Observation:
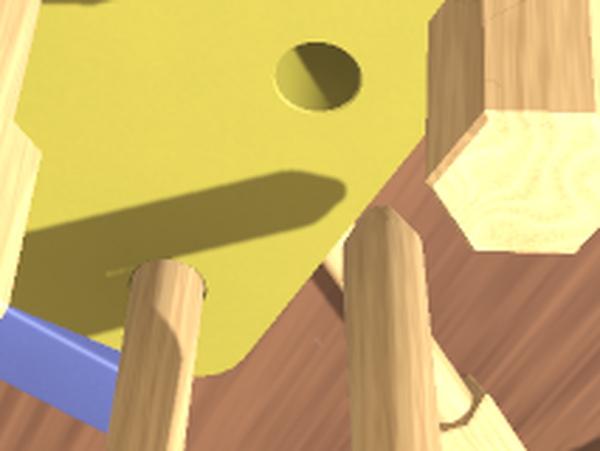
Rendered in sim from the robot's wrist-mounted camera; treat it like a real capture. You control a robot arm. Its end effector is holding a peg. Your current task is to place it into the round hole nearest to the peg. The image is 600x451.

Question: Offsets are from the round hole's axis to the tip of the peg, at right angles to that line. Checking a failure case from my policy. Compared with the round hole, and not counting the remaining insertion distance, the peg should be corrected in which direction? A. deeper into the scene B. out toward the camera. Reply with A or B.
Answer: B
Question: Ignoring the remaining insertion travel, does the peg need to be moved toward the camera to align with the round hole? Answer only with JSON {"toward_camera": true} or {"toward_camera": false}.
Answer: {"toward_camera": true}
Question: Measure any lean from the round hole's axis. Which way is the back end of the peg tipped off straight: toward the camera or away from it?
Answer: The back end is tipped toward the camera.
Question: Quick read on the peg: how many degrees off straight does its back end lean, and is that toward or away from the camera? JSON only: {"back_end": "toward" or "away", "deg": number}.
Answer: {"back_end": "toward", "deg": 4}
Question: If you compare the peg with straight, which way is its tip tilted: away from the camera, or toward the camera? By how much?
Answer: Away from the camera, 4 degrees
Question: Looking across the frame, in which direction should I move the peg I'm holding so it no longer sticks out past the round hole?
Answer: To the left.
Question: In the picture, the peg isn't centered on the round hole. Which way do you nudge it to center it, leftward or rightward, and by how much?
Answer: Leftward, 7.4 mm
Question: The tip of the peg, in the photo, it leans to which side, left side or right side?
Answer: left
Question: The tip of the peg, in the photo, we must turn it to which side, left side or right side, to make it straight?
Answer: right
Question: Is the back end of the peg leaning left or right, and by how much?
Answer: Right, 4°
